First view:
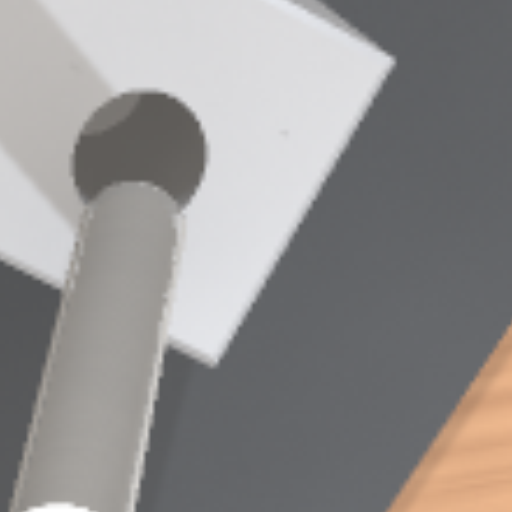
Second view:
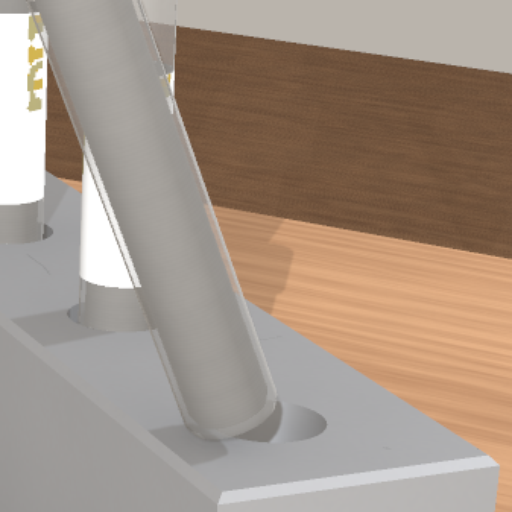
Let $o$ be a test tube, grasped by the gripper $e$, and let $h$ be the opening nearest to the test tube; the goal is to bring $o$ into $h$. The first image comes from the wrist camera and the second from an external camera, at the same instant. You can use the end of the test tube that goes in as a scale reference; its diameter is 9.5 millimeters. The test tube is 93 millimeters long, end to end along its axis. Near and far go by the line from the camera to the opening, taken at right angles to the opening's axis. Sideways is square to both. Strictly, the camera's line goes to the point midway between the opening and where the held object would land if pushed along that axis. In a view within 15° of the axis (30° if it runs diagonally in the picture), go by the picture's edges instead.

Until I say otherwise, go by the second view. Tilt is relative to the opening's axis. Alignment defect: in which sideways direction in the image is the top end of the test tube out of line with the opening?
Left
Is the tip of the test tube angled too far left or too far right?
Too far right
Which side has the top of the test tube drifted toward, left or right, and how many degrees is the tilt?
Left, 21°
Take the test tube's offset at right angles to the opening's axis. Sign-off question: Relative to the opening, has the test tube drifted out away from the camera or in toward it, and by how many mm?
In toward the camera, 3.9 mm
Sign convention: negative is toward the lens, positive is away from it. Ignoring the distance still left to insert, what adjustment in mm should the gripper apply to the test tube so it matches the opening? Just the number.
3.9
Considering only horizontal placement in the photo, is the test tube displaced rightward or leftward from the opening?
It's displaced leftward.
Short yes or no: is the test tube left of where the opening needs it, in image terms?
Yes
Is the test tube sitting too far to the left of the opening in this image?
Yes
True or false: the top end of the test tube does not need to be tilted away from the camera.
False
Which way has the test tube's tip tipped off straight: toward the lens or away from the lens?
Away from the lens, by 8°.
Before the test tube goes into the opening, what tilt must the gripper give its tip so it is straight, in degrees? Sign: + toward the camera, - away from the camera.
+8°
